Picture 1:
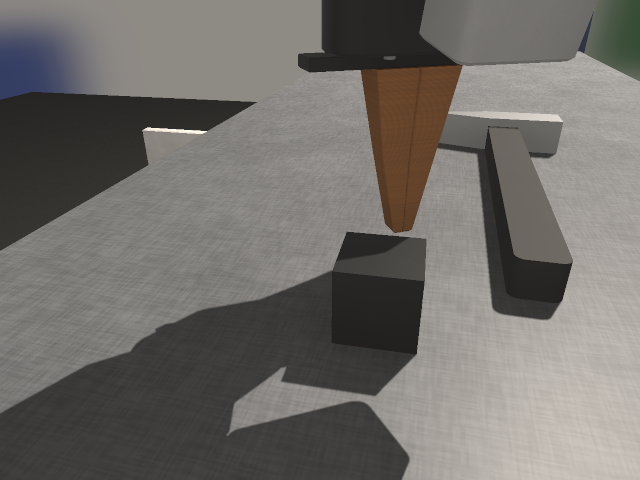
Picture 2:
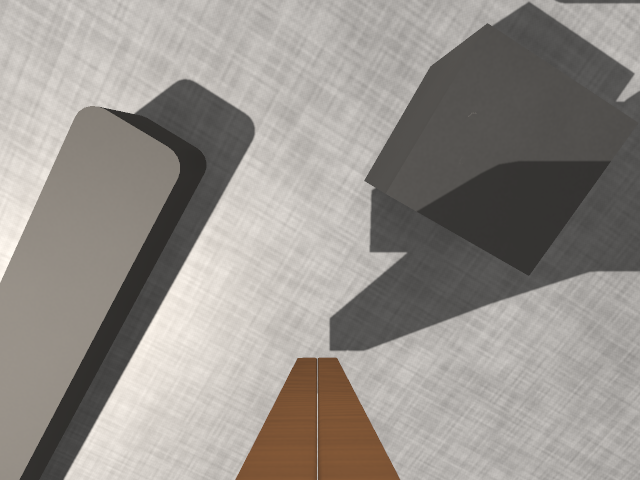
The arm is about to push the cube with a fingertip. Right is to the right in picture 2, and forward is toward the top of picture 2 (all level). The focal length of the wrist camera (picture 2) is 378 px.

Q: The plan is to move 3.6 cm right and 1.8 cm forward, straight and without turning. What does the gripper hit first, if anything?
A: Nothing
